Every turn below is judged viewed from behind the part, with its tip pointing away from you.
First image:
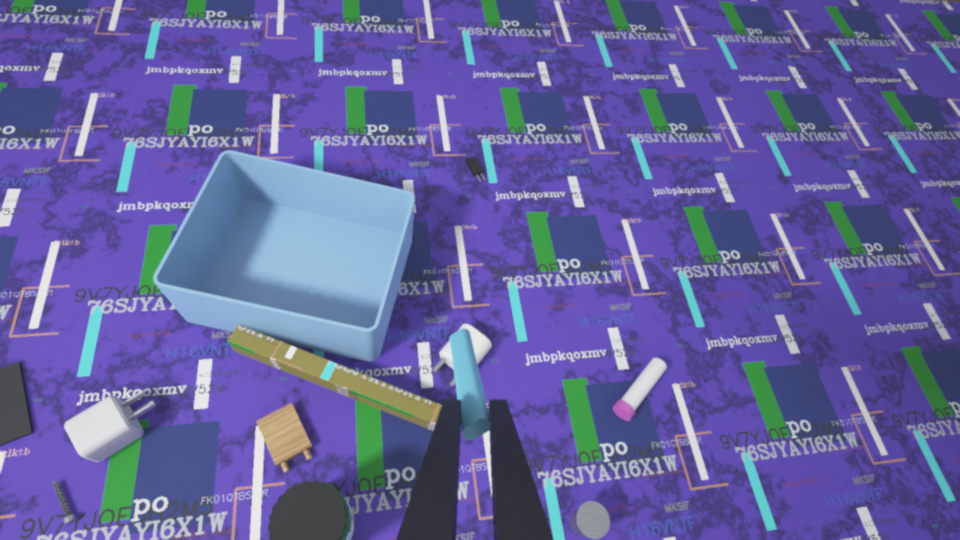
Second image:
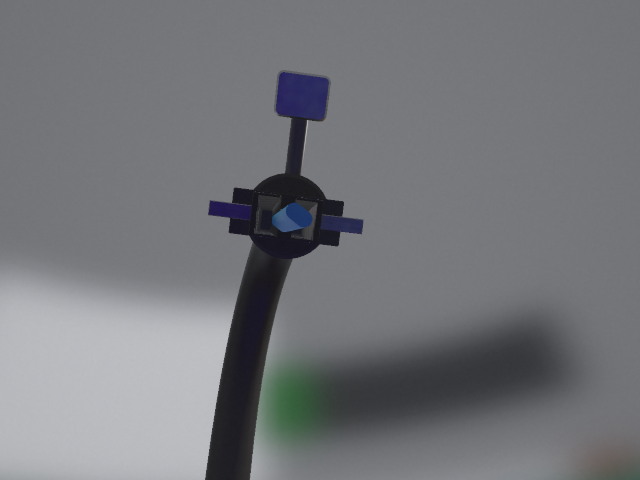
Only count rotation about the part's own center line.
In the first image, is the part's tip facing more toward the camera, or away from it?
away
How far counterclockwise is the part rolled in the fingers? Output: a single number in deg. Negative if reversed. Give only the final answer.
31
